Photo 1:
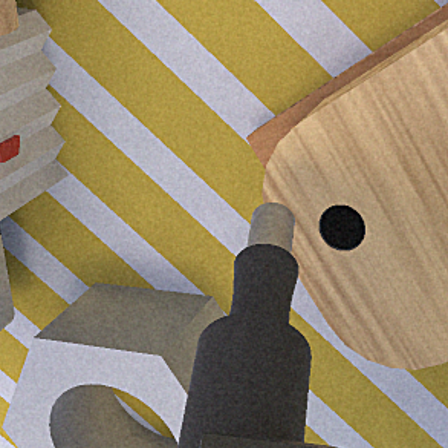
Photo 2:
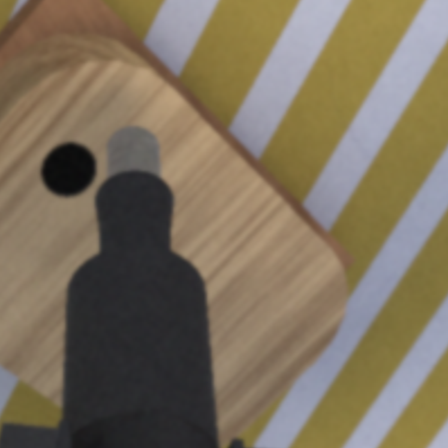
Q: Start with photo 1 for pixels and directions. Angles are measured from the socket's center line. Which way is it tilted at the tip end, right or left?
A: left
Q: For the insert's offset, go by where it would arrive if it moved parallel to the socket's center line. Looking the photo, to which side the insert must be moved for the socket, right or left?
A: Right
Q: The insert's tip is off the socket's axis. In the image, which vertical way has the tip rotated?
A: Up
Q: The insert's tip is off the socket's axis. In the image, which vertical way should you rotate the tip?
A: Down
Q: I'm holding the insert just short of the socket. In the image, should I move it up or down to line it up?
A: down
